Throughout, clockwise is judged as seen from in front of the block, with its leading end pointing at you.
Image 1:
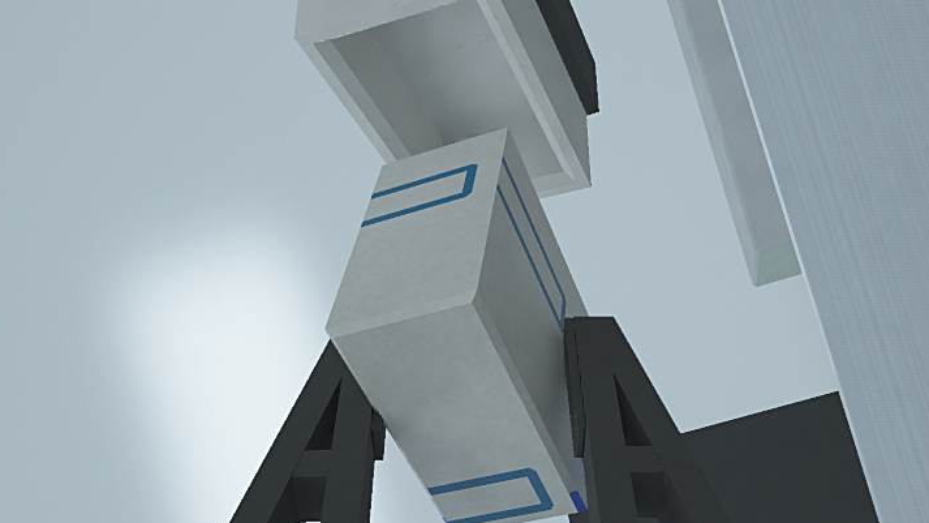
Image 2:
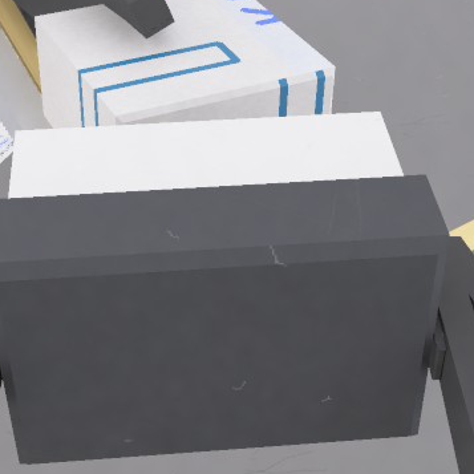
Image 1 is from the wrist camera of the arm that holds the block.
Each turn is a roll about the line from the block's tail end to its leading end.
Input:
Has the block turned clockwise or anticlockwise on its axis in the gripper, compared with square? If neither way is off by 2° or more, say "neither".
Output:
Clockwise
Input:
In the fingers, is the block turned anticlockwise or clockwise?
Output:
Clockwise
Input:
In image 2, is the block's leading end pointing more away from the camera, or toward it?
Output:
Toward
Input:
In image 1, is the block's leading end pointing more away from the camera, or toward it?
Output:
Away
